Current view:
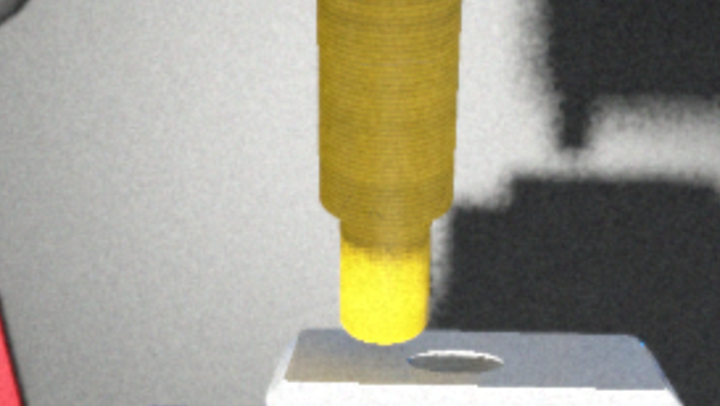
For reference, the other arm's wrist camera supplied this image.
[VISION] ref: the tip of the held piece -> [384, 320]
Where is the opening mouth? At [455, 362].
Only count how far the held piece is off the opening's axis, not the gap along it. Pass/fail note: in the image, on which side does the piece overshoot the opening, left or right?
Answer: Left
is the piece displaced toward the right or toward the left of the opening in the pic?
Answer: toward the left
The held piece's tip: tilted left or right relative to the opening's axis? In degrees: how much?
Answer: 0°
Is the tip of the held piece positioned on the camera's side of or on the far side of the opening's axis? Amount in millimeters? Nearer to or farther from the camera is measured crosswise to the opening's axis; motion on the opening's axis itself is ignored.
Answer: camera's side, 0.2 mm
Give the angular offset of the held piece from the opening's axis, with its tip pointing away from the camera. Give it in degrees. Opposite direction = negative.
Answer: 21
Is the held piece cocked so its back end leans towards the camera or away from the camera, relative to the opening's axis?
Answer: towards
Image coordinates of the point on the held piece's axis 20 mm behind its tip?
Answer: [387, 88]
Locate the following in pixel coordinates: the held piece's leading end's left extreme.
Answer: [339, 318]
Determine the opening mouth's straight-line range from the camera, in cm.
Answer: 12.8 cm
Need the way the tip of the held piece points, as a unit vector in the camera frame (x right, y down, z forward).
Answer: [-0.02, 0.80, 0.60]
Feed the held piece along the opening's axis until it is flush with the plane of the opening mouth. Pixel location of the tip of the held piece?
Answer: [383, 360]
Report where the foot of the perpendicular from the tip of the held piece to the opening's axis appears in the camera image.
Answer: [456, 321]
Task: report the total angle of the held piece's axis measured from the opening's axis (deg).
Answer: 21°
